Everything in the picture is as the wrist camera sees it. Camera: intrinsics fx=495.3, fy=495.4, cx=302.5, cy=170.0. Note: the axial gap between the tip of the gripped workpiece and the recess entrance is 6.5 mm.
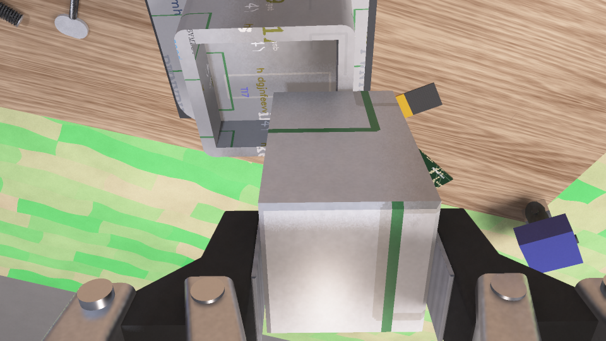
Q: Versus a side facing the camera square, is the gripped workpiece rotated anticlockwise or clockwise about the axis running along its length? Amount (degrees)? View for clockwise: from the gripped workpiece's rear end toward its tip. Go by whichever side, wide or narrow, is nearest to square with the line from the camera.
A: 6.7 degrees clockwise
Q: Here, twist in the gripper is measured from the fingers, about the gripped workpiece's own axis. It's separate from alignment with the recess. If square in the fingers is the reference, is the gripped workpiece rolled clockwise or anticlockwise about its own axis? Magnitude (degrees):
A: 0.0 degrees
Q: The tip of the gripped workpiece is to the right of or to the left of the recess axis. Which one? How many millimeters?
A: 15.6 mm right
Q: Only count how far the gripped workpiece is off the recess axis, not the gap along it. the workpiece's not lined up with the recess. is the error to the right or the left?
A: to the right
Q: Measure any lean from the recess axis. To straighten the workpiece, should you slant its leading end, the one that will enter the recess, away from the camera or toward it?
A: toward
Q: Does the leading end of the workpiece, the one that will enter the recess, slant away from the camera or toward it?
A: away
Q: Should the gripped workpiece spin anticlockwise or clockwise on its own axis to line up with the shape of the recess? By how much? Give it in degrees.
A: 1.4 degrees anticlockwise
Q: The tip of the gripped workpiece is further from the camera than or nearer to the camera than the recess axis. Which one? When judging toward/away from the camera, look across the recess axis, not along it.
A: Further
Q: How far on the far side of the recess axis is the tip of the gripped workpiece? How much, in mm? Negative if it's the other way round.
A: 8.5
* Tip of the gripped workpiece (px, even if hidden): (332, 143)
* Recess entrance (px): (271, 99)
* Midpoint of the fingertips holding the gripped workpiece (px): (343, 241)
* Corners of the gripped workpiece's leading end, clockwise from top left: (277, 94), (388, 92), (381, 187), (281, 188)
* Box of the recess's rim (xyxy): [191, 39, 338, 147]
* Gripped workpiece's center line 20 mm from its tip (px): (336, 183)
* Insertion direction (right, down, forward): [0.01, -0.74, 0.67]
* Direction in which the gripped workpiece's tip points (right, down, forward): [0.00, -0.49, 0.87]
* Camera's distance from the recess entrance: 12.6 cm
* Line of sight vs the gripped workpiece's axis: 26.7 degrees
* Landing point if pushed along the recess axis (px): (331, 125)
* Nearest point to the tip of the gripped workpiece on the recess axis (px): (269, 116)
